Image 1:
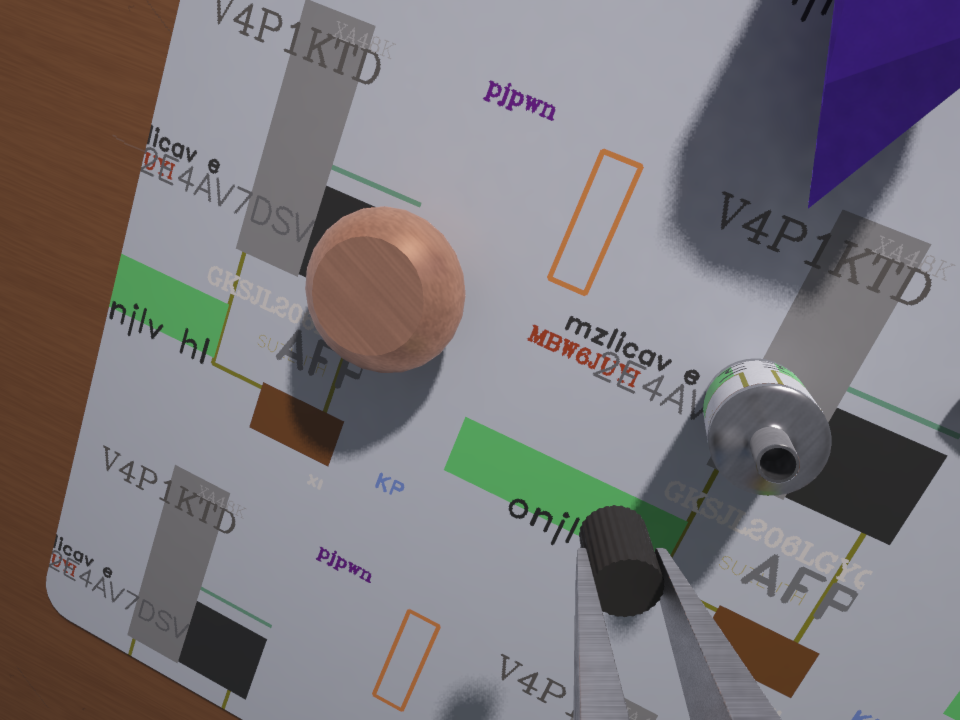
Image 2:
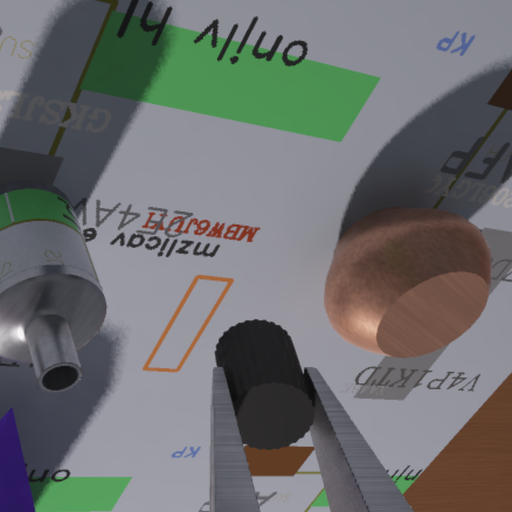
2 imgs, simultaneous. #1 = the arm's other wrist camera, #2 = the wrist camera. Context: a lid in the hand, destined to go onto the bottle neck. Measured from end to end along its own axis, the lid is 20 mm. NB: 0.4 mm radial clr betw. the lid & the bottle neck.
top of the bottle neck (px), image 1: [777, 464]
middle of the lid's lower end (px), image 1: [612, 532]
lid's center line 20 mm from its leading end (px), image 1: [627, 588]
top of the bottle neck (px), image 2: [60, 378]
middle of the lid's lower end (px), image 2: [254, 351]
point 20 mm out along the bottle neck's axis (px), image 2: [80, 451]
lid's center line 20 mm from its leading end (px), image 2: [270, 416]
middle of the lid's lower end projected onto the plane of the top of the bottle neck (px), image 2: [226, 298]
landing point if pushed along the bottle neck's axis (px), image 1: [616, 507]
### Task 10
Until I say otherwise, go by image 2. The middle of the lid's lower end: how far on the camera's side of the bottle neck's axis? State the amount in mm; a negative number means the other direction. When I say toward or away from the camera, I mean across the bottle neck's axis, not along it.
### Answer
5.1
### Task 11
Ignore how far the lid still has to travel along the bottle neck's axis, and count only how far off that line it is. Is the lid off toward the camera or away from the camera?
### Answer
toward the camera
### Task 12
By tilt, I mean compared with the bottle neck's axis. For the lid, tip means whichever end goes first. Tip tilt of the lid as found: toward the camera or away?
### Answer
As found, the tip is tilted 16° away from the camera.
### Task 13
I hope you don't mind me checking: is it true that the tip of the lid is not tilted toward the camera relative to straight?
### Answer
Yes
